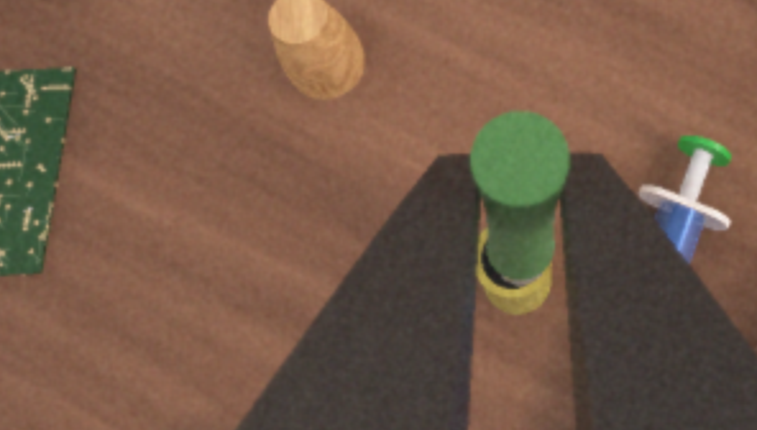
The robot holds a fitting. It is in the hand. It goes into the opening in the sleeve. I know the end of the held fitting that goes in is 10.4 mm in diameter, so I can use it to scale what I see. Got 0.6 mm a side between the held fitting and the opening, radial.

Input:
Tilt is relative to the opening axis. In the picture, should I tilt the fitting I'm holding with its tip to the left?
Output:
No

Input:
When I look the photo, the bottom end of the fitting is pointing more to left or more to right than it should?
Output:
left

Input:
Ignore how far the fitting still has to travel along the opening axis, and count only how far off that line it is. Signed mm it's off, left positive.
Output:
-1.8 mm

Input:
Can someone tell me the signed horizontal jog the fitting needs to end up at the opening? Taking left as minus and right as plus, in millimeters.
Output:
-1.8 mm
